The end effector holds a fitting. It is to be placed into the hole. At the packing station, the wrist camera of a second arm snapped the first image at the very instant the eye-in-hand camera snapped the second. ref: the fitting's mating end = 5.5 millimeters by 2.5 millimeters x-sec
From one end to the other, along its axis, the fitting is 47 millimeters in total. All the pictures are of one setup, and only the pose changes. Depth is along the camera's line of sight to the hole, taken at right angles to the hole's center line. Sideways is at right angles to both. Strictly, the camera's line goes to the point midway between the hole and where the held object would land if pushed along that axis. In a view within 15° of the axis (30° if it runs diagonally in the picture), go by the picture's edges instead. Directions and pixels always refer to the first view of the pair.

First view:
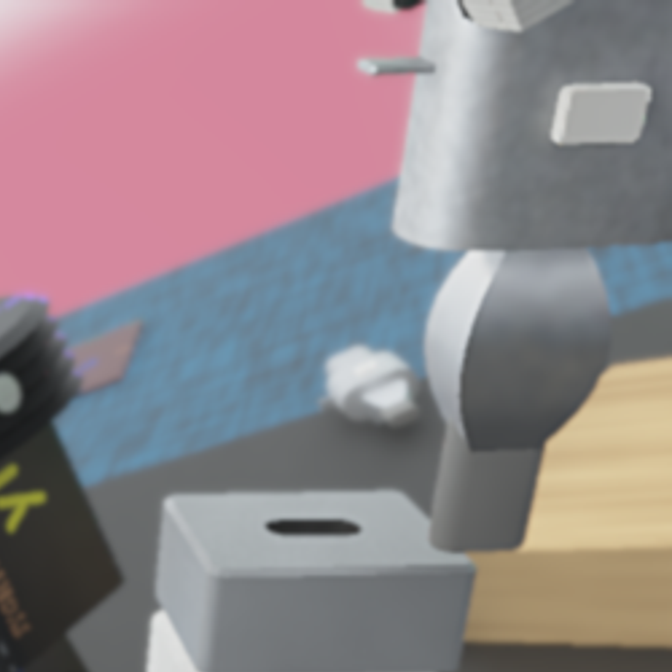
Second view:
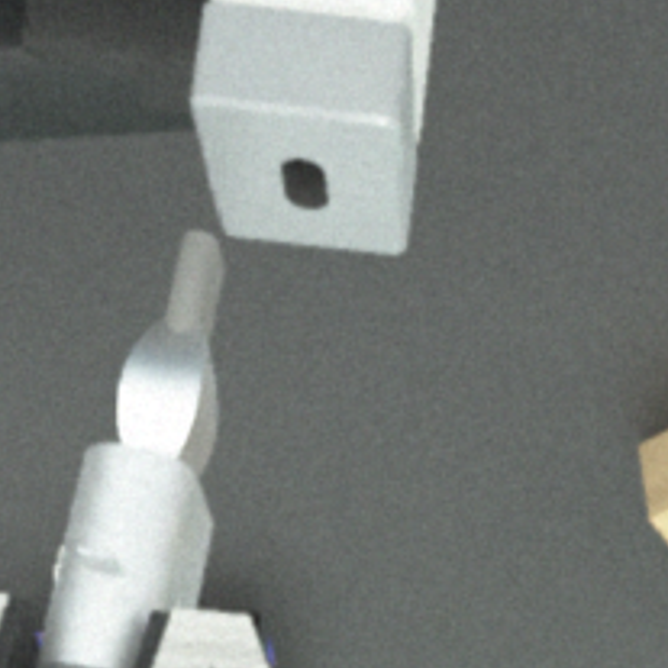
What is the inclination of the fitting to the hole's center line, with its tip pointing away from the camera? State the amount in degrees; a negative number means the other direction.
4
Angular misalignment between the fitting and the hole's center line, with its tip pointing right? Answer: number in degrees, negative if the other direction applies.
0
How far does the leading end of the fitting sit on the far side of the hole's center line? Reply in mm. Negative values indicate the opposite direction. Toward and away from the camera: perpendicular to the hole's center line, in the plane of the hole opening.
-4
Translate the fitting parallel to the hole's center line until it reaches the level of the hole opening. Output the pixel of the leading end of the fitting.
[469, 572]

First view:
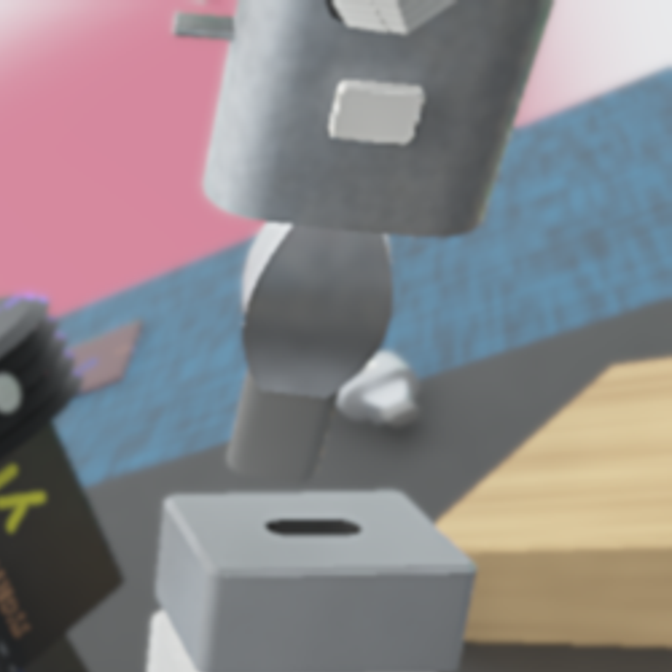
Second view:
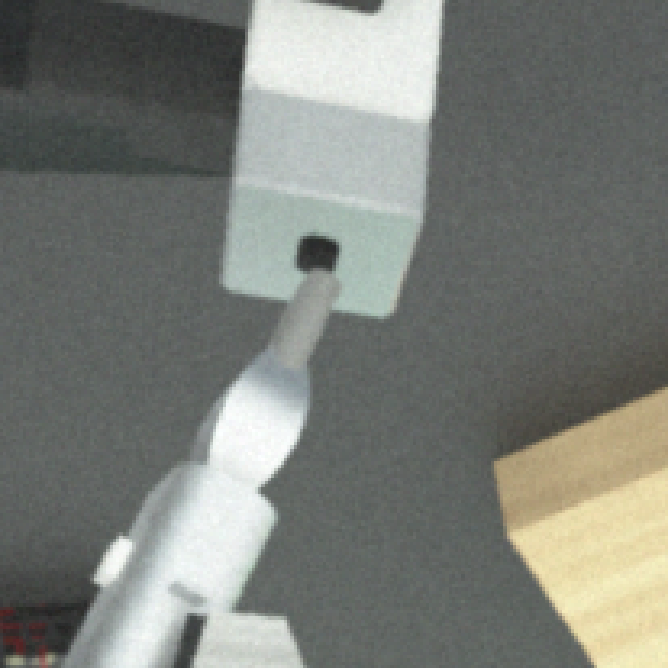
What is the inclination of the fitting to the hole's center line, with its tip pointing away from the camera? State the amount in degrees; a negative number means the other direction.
17
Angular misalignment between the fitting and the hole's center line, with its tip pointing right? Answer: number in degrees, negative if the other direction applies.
-6
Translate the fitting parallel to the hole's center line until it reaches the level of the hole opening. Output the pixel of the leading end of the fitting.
[263, 526]

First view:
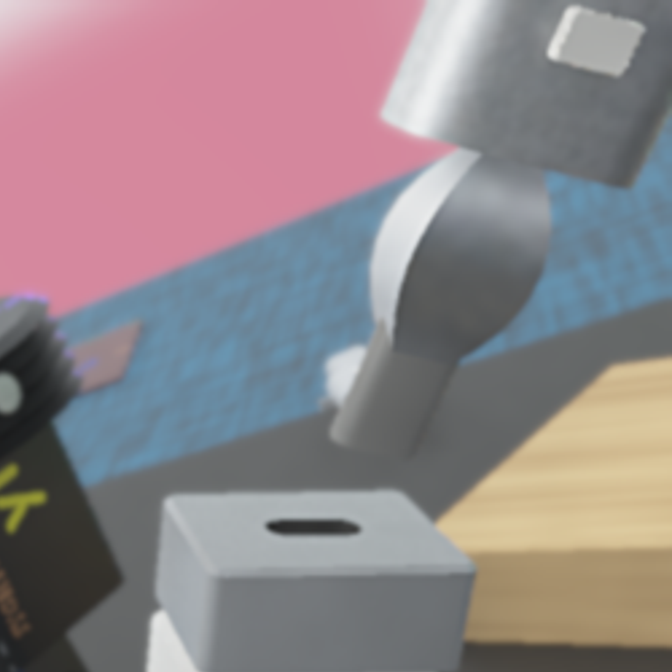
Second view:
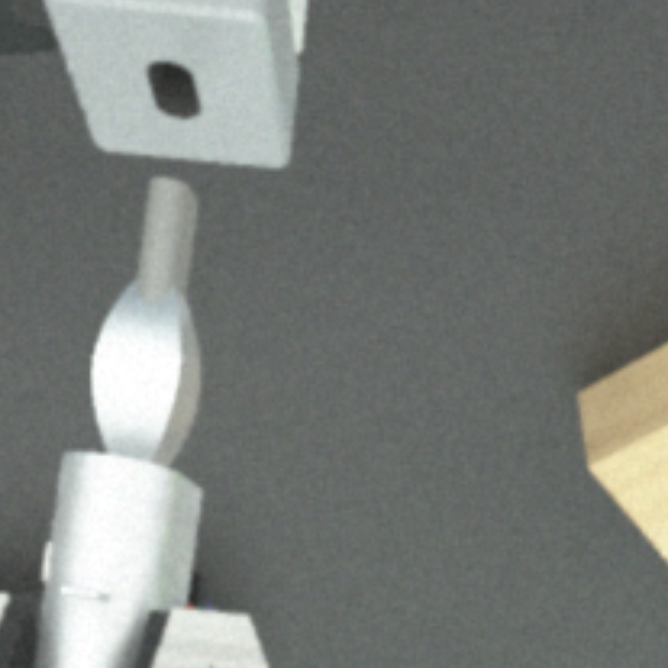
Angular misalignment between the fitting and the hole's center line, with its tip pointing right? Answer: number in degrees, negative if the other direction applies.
-15
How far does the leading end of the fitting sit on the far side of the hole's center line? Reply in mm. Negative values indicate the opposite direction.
1
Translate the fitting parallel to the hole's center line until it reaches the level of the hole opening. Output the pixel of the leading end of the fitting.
[358, 525]

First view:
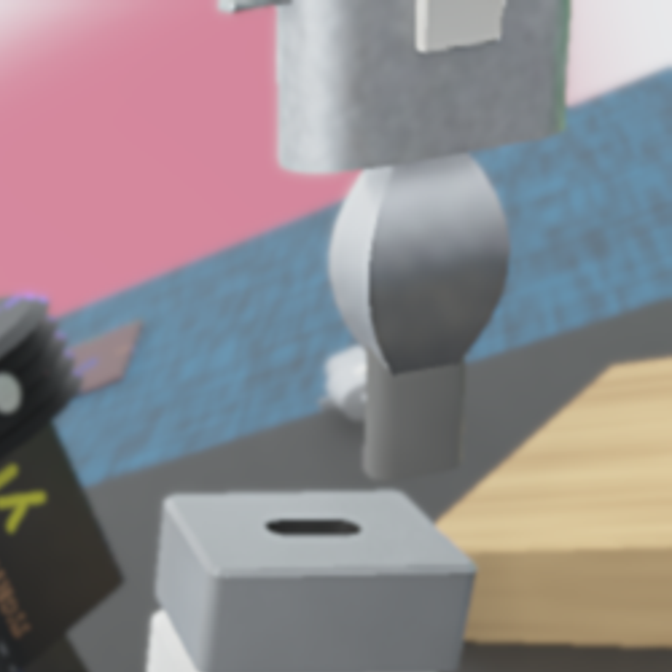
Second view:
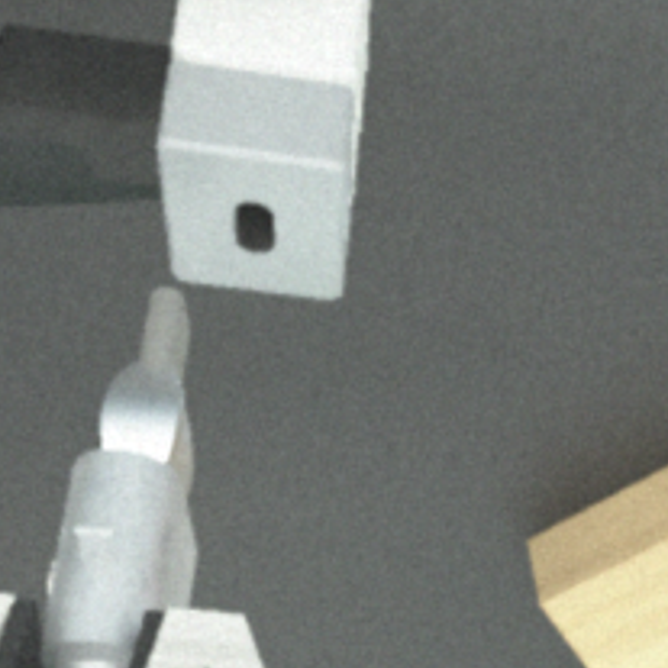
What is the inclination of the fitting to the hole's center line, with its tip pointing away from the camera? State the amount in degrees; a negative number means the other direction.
3
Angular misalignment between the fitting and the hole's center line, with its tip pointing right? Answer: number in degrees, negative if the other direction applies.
7
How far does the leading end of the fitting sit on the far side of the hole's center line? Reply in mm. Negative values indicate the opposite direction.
-4
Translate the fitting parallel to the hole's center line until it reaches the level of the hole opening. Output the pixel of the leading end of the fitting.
[397, 561]
